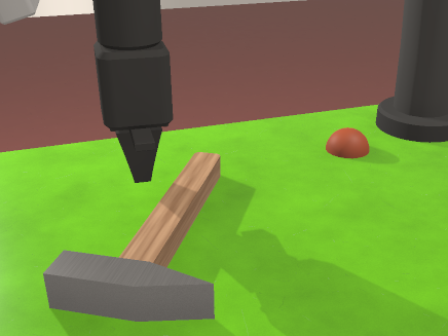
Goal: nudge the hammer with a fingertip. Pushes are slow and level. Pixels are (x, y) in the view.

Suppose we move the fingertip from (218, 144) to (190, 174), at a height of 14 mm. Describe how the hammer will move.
It slides along with almost no turn.
